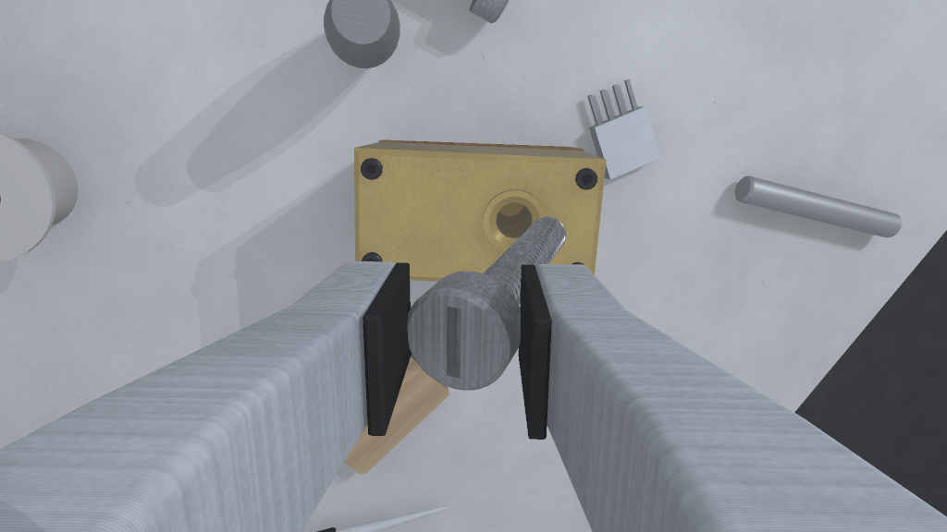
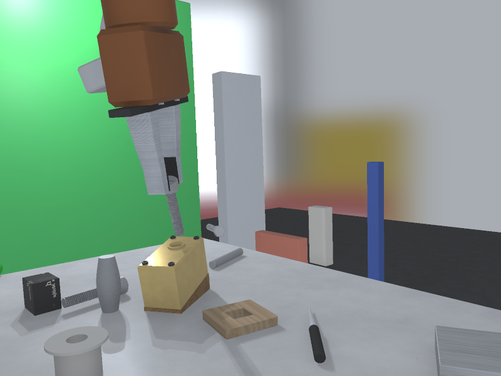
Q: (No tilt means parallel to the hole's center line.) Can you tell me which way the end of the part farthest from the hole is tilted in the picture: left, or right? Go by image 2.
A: Left
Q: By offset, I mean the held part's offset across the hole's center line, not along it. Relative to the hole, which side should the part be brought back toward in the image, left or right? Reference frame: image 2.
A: Left
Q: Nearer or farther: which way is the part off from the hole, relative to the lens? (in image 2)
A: Farther
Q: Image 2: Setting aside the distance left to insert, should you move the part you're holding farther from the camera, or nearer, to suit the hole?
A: Nearer
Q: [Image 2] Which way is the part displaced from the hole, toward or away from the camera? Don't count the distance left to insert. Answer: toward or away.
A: away
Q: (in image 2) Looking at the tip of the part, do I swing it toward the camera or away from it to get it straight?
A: Toward
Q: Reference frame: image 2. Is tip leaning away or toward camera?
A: away
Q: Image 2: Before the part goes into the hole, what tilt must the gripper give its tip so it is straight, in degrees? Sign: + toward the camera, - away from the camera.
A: +20°
